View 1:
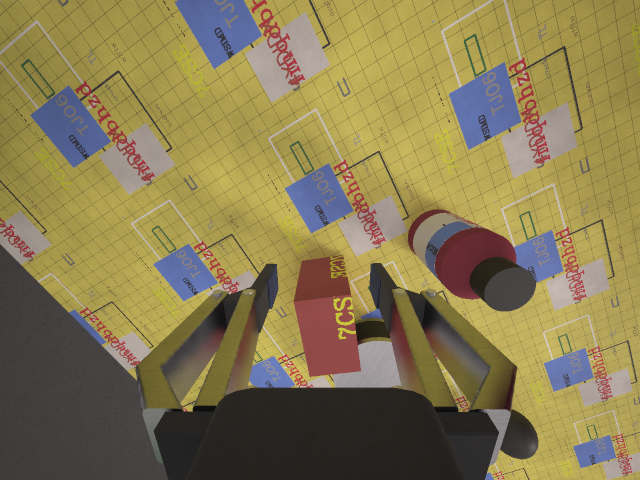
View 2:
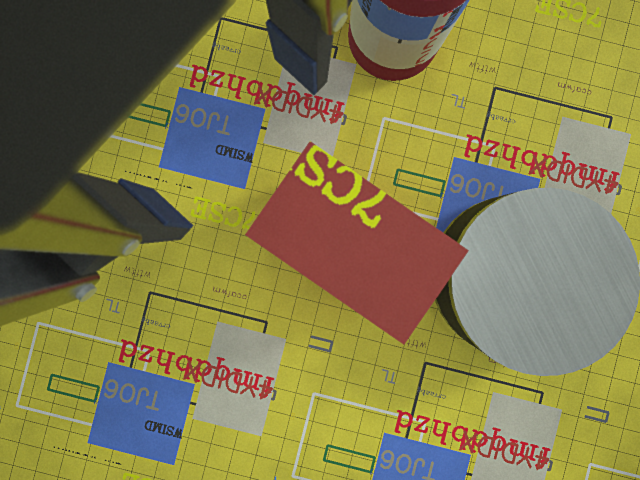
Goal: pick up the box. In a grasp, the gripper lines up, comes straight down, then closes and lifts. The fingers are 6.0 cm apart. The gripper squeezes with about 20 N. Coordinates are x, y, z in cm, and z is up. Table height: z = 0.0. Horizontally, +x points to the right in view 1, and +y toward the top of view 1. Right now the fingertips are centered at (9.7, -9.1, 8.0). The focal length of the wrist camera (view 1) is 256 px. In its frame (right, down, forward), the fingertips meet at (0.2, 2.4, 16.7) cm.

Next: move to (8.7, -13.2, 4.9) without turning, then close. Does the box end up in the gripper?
No

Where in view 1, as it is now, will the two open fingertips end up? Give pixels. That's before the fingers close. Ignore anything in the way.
(274, 304) and (347, 303)

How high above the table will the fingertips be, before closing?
4.9 cm

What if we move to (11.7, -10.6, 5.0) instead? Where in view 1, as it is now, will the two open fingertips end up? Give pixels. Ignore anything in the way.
(310, 277) and (387, 276)

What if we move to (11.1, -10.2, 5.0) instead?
(302, 271) and (379, 271)

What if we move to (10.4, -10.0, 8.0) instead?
(288, 288) and (378, 288)

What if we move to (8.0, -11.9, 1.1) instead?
(273, 270) and (337, 270)

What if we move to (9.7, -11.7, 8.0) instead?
(279, 310) and (367, 310)

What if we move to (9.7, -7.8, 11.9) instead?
(263, 288) and (385, 288)

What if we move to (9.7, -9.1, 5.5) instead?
(283, 261) and (364, 261)

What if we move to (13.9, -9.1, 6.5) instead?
(340, 267) and (426, 267)
